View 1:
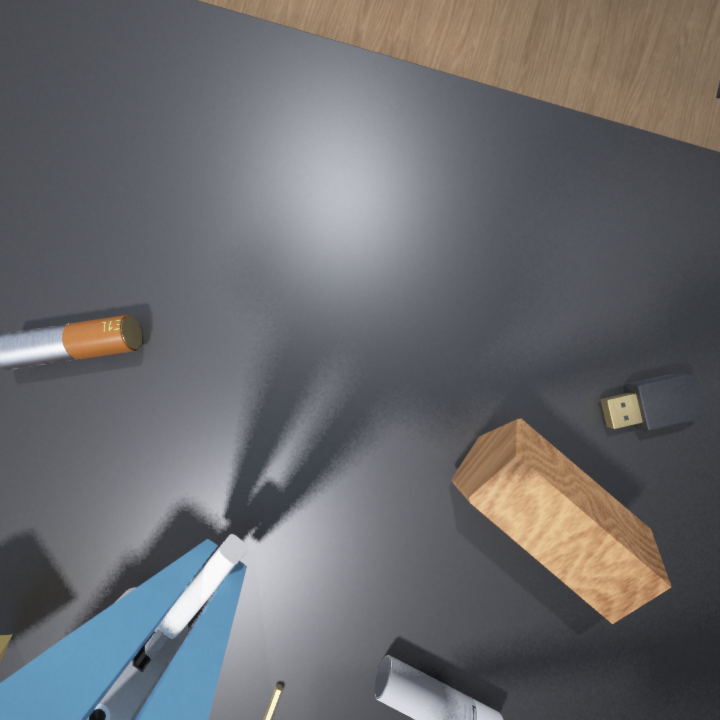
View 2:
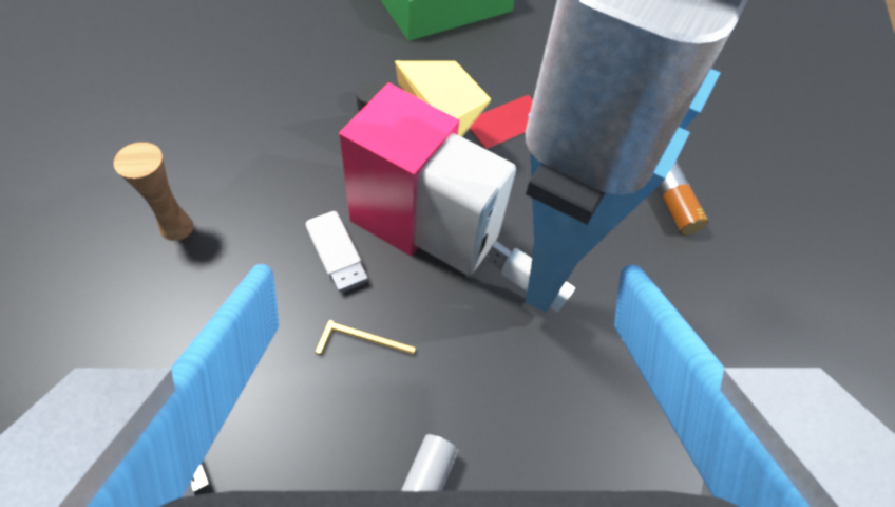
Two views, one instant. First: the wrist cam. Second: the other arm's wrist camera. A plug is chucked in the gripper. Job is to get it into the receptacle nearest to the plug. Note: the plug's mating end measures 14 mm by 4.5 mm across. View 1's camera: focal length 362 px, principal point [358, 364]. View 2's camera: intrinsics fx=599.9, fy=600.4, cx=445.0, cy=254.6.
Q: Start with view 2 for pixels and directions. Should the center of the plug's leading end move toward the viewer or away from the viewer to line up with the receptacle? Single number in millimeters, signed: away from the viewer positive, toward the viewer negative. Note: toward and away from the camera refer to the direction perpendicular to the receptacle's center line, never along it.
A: 0.7

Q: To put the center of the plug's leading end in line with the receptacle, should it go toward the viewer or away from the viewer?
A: away
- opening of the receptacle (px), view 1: [148, 648]
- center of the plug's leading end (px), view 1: [156, 640]
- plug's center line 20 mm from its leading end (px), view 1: [196, 593]
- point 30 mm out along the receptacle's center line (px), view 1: [200, 577]
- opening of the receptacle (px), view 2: [483, 244]
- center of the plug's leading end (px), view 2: [491, 249]
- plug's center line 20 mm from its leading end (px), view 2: [528, 274]
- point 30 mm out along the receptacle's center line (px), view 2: [542, 277]
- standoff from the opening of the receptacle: 4.4 mm
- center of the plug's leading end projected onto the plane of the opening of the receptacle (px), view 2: [482, 244]
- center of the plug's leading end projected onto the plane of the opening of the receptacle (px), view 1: [149, 650]

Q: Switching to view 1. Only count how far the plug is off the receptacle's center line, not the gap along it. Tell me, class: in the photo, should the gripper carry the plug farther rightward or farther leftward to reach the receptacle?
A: It should carry it farther leftward.
